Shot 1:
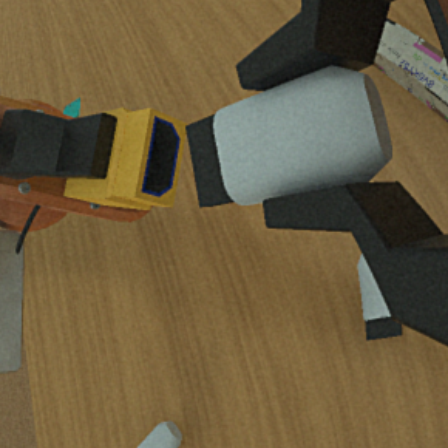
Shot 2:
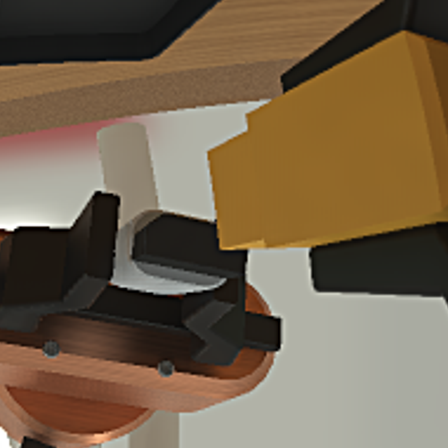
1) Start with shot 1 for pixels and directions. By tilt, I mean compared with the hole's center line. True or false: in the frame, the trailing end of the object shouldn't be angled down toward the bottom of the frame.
False
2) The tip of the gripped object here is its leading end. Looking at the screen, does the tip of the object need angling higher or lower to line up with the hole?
Higher
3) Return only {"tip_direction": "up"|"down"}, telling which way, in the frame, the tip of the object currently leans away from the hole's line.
{"tip_direction": "down"}
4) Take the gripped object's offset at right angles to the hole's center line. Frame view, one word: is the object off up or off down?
down
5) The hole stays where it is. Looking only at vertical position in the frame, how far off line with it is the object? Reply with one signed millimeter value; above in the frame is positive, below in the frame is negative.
-3 mm
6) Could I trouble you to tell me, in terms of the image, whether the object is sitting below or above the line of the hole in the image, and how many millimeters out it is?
Below, 3 mm
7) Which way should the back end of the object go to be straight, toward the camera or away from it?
Toward the camera, by 4.4°.
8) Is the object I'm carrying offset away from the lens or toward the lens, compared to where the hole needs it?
It's offset toward the lens.
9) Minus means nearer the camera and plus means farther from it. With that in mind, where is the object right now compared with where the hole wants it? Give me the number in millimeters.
-5 mm
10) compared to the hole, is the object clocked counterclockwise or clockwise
counterclockwise
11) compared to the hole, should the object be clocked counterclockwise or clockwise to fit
clockwise
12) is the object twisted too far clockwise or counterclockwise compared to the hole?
counterclockwise
